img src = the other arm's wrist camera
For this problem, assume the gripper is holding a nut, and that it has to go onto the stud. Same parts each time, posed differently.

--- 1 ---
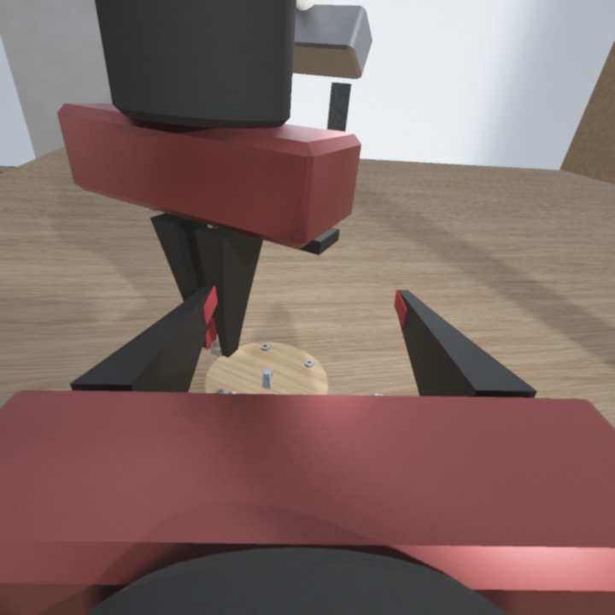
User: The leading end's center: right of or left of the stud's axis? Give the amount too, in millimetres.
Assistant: left, 28 mm
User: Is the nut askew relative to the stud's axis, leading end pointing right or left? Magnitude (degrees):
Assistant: 0°
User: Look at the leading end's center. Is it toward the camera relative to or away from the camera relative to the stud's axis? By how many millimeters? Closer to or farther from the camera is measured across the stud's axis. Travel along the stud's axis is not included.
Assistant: away, 19 mm

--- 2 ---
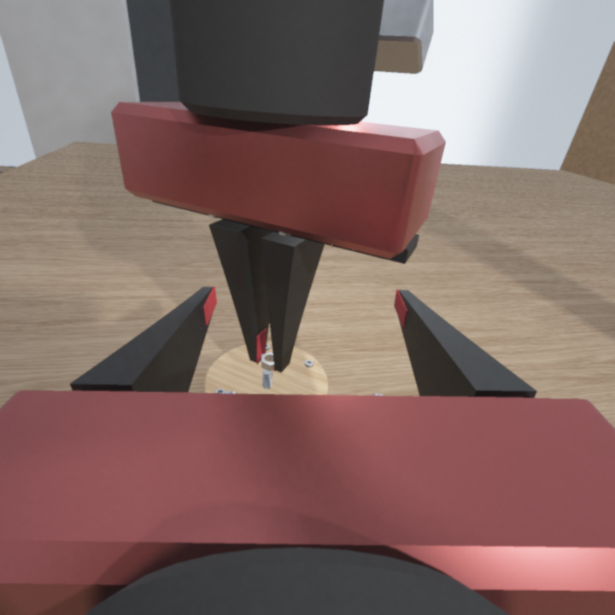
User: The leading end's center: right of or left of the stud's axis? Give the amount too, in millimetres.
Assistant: right, 1 mm
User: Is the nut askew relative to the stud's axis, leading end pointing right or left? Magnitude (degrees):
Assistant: left, 3°
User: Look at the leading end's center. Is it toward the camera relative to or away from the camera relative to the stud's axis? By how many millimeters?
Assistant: toward, 1 mm

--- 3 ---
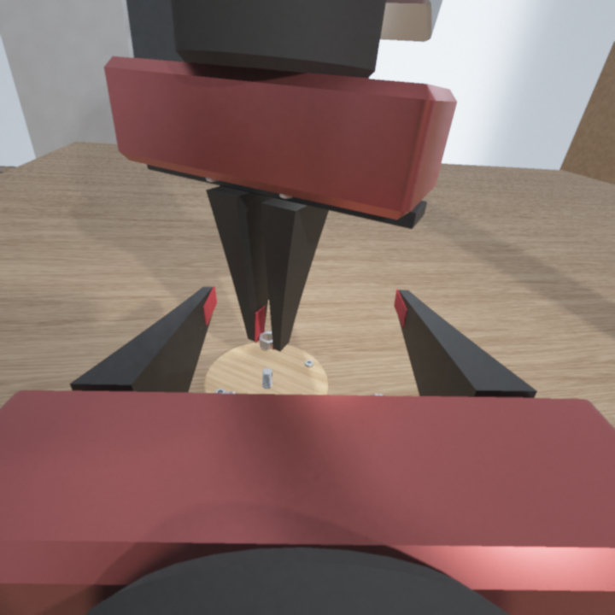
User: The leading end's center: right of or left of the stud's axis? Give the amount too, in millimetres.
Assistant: 0 mm
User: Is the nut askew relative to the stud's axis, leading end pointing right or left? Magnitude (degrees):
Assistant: 0°
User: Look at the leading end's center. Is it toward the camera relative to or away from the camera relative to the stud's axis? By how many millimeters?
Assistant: 0 mm

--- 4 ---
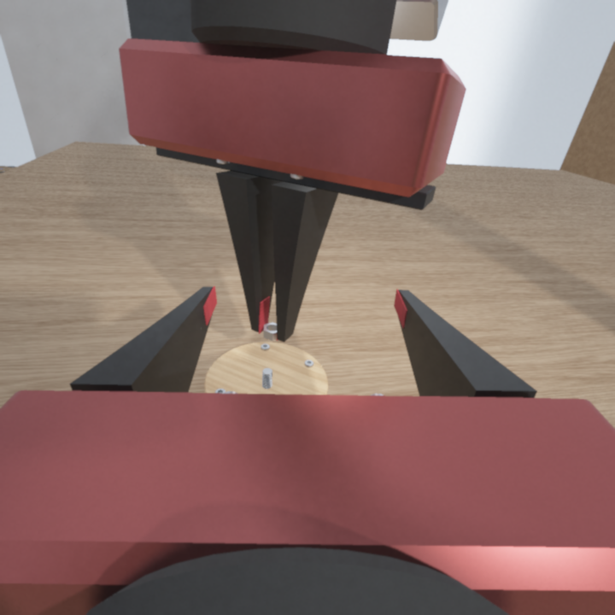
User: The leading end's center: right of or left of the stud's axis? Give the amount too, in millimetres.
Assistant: right, 2 mm
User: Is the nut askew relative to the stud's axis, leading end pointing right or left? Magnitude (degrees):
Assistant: left, 1°
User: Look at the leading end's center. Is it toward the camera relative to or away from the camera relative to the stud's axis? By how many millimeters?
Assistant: away, 1 mm

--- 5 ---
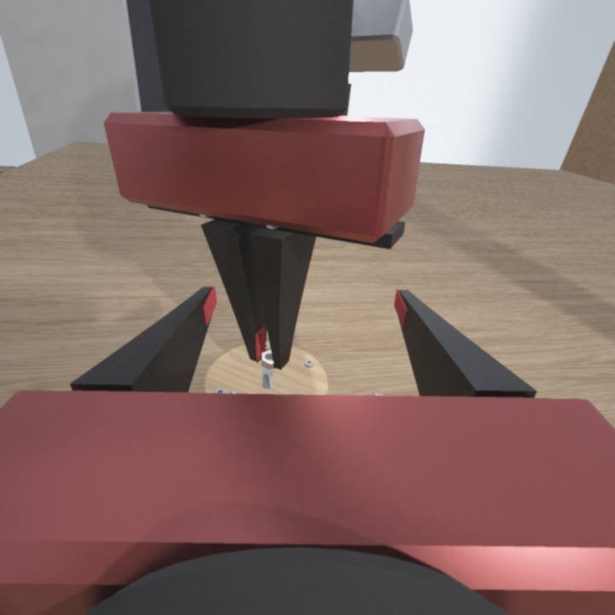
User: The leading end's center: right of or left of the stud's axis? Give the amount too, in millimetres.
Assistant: right, 1 mm
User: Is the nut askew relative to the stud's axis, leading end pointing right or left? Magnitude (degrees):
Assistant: left, 7°
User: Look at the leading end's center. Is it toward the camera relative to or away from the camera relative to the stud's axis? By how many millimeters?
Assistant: away, 1 mm

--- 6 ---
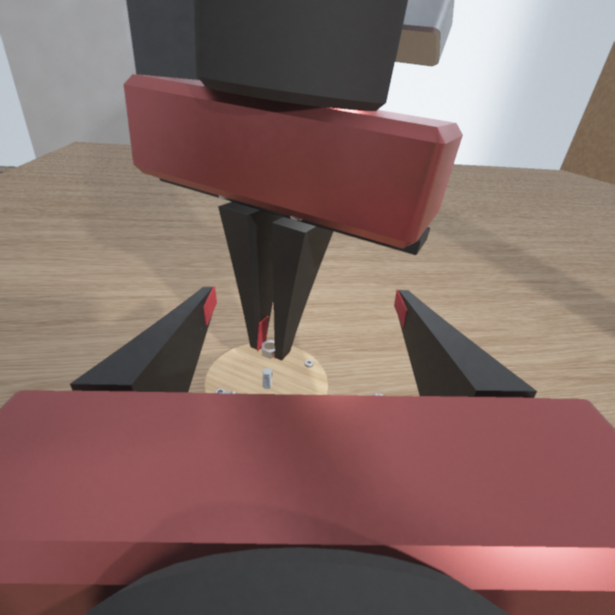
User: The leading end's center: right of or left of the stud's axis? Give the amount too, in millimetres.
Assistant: right, 1 mm
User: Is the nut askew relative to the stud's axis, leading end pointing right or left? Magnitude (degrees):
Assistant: right, 2°
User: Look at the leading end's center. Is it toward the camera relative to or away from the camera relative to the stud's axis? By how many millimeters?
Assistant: away, 2 mm

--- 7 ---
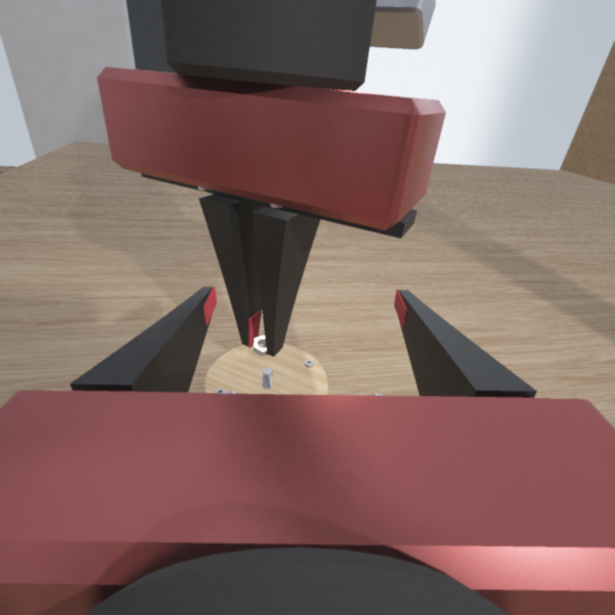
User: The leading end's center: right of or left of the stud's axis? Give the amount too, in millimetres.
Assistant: left, 4 mm
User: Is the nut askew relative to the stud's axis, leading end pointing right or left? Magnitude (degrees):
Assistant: left, 7°
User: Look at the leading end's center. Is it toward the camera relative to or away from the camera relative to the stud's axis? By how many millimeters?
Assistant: 0 mm

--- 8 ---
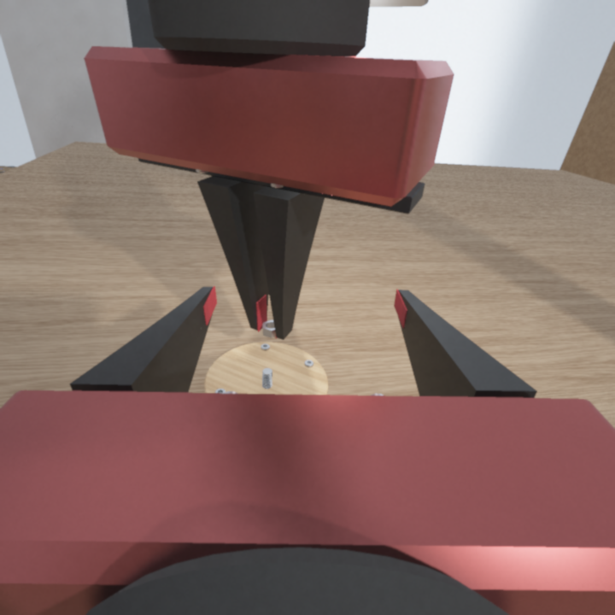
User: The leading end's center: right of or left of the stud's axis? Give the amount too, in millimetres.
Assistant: right, 2 mm
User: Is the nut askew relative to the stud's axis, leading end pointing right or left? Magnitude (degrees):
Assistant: right, 3°
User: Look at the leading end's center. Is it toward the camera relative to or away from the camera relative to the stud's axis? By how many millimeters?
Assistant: away, 3 mm
